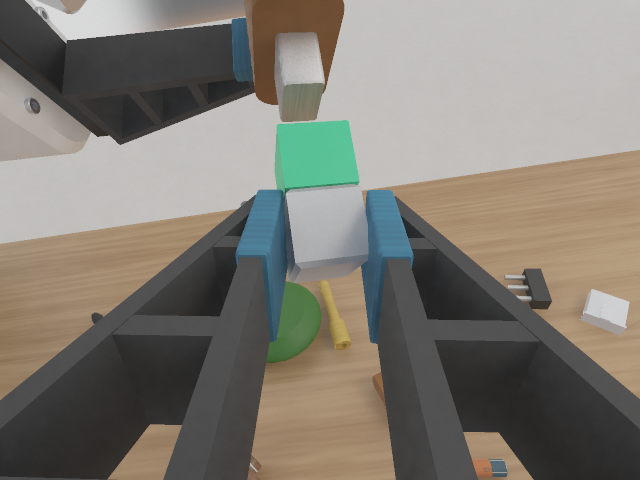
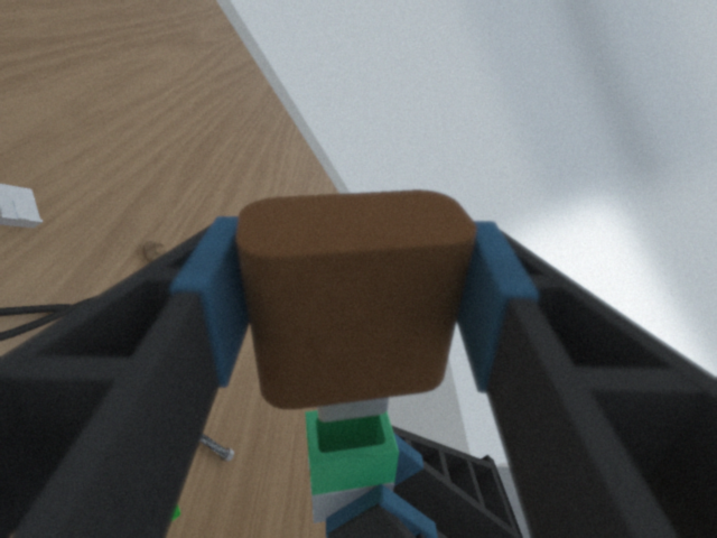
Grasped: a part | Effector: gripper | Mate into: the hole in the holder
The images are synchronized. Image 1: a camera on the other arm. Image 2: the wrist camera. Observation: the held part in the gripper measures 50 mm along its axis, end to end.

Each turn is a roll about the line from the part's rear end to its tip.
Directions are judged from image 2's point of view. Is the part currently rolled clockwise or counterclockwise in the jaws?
Counterclockwise
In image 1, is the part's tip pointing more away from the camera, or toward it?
Toward
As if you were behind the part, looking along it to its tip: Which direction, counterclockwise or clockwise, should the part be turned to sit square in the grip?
Clockwise
